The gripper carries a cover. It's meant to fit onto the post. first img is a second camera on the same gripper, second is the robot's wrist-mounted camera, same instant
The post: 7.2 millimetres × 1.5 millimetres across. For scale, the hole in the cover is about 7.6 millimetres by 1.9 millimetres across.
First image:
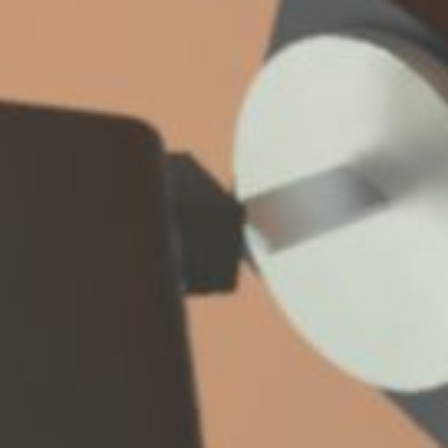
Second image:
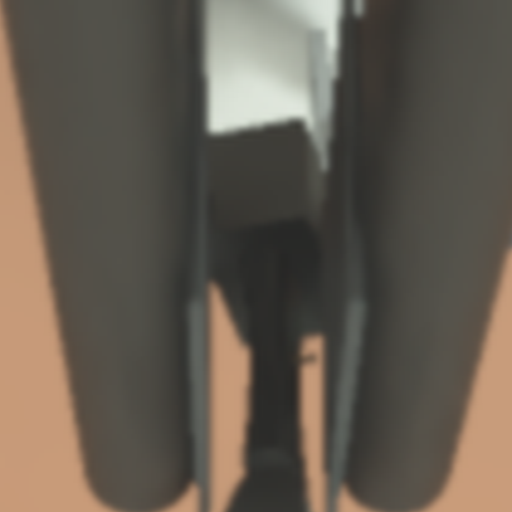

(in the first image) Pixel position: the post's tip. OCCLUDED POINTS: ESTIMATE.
[247, 229]
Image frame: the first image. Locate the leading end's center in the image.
[212, 220]
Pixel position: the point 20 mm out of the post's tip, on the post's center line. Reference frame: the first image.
[94, 285]
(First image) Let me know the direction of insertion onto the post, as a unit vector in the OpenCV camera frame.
[0.83, -0.21, 0.52]
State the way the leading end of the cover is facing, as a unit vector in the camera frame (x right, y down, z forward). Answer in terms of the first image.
[0.95, -0.02, 0.30]
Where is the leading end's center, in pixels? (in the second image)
[272, 183]
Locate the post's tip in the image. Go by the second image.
[328, 156]
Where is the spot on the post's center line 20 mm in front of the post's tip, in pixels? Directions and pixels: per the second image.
[342, 277]
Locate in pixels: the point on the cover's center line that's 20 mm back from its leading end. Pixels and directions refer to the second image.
[275, 371]
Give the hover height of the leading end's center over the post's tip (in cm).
0.74 cm
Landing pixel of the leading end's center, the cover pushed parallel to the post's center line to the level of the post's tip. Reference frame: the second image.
[269, 141]
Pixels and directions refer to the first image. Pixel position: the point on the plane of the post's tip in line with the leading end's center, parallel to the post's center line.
[267, 200]
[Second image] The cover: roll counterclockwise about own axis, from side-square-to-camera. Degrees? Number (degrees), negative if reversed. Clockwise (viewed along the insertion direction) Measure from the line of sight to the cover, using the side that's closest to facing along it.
13.7
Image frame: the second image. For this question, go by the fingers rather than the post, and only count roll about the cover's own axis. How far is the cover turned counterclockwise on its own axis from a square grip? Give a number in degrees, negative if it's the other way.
15.0
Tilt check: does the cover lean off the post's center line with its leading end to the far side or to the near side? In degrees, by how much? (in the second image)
near side, 17.9°
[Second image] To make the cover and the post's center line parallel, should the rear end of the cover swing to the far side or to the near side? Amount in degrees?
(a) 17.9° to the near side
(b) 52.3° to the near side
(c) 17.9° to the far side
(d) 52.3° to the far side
a
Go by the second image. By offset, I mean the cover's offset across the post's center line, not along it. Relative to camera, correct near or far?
Far
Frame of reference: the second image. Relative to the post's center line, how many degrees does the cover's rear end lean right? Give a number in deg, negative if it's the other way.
-3.1
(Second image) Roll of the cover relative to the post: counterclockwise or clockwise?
counterclockwise
